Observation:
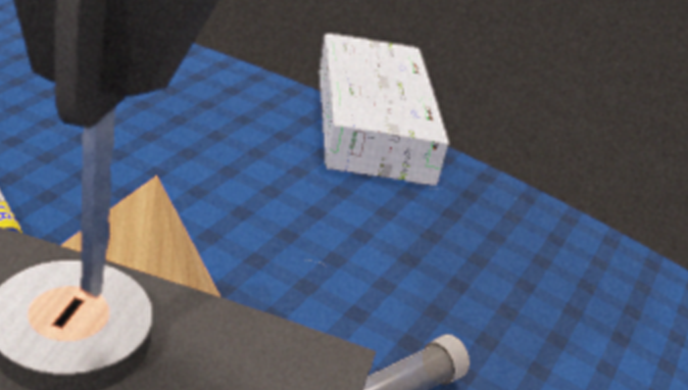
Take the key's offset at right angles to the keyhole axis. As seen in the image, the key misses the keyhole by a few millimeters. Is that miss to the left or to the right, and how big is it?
To the right, 4.4 mm

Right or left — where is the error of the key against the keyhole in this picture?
Right

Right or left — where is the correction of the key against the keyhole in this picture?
Left

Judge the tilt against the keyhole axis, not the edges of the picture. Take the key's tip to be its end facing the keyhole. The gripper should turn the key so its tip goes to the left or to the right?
So the tip goes to the right.

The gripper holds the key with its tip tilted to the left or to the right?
The tip is tilted to the left.

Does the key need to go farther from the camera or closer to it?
Farther from the camera, by 3.6 mm.

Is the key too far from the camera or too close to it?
Too close to the camera, by 3.6 mm.

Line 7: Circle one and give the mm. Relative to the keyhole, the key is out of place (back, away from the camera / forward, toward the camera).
Forward, toward the camera, 3.6 mm

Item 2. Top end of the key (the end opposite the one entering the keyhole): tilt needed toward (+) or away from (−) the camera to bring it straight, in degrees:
4.5°
